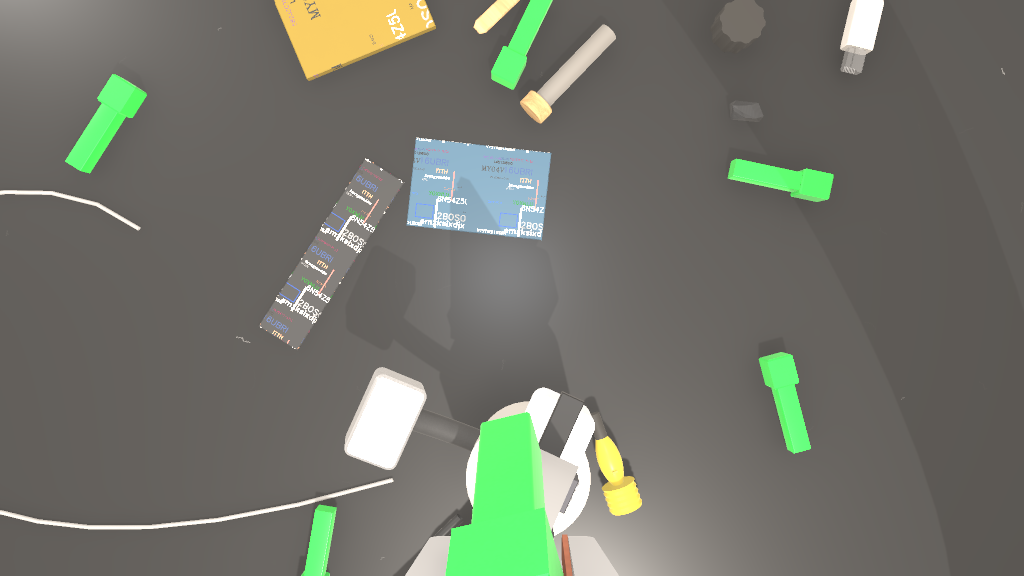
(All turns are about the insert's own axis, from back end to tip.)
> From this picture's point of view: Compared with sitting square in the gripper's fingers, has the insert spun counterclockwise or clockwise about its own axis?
Counterclockwise
